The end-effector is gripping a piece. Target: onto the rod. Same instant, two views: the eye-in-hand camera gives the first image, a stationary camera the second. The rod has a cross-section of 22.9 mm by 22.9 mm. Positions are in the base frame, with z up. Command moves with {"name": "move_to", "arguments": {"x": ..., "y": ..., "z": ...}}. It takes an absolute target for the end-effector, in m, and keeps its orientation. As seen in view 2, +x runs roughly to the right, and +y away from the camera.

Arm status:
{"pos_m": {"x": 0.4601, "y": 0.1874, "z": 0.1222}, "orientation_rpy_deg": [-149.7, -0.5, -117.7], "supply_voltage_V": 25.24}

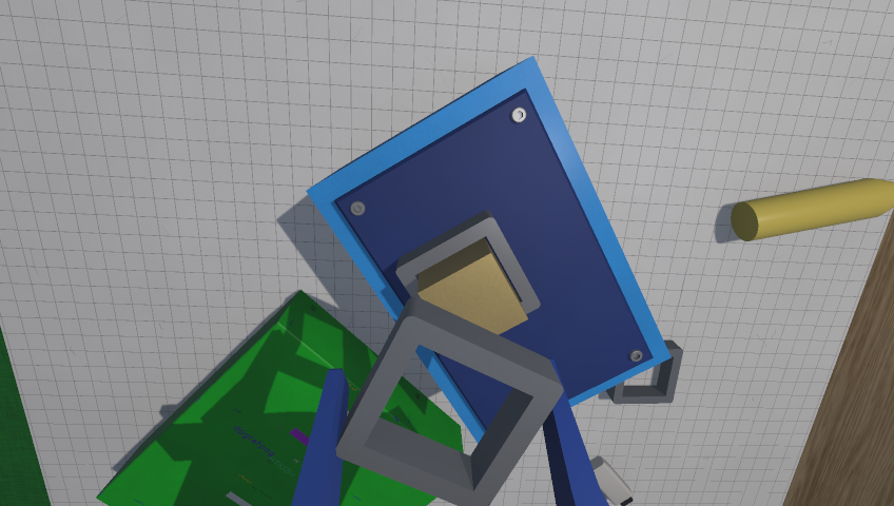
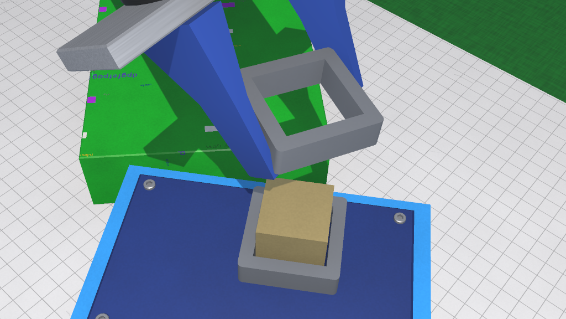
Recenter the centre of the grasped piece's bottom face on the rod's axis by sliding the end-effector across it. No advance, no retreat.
{"name": "move_to", "arguments": {"x": 0.4609, "y": 0.1768, "z": 0.1222}}
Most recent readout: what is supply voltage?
25.24 V
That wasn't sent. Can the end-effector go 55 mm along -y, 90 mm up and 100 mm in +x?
{"name": "move_to", "arguments": {"x": 0.5601, "y": 0.1324, "z": 0.2122}}
